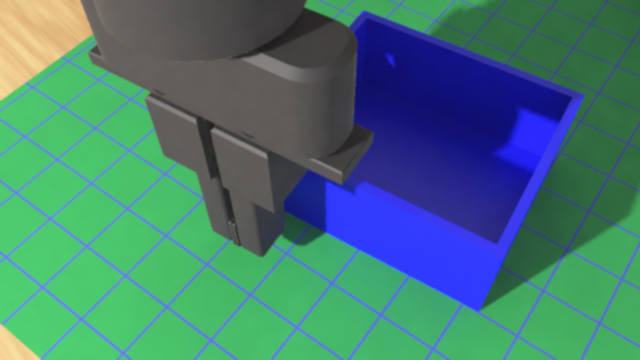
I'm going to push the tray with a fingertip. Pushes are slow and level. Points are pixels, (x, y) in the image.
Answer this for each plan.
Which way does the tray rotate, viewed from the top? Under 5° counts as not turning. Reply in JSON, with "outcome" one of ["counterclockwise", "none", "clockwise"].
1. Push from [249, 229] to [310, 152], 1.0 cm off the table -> {"outcome": "clockwise"}
